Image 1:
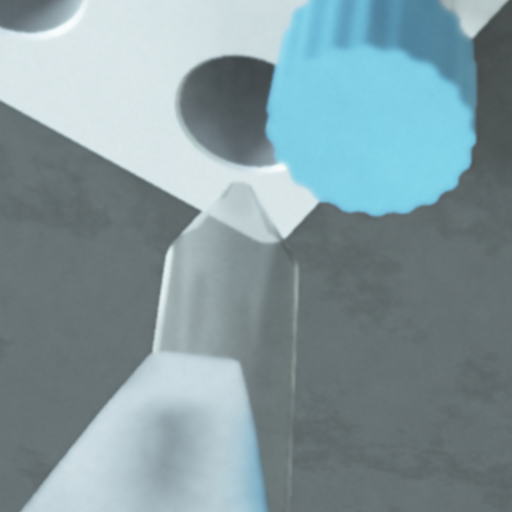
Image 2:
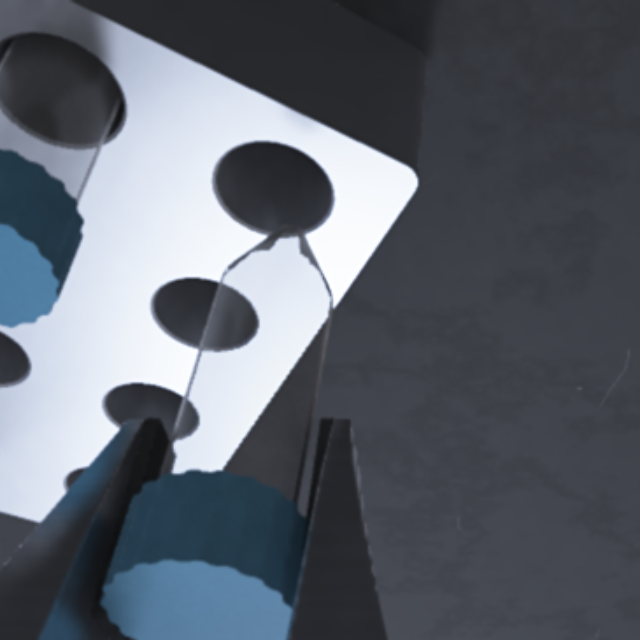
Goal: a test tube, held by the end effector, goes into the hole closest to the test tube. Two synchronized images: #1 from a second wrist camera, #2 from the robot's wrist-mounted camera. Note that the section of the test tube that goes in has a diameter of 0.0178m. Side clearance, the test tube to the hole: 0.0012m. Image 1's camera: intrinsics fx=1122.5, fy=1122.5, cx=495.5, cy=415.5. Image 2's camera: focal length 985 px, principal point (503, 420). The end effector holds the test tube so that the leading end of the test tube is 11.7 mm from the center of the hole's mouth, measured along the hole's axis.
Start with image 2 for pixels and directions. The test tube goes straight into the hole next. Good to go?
Not yet. Tilt the test tube's tail end 4° further from the camera, pivoting on its tip. Move the test tube 4.4 mm to the left and 1.8 mm further from the camera. Then slide it straight in.
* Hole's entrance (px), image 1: (247, 116)
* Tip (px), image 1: (239, 193)
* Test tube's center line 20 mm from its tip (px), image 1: (231, 292)
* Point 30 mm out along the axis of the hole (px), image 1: (216, 256)
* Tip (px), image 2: (291, 234)
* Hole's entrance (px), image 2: (274, 191)
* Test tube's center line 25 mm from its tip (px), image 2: (267, 335)
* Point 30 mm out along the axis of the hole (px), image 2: (246, 314)
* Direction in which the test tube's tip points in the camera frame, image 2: [0.00, -0.73, 0.68]
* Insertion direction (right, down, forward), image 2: [0.00, -0.78, 0.62]
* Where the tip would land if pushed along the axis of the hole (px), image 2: (300, 190)
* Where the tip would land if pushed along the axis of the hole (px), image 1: (250, 142)
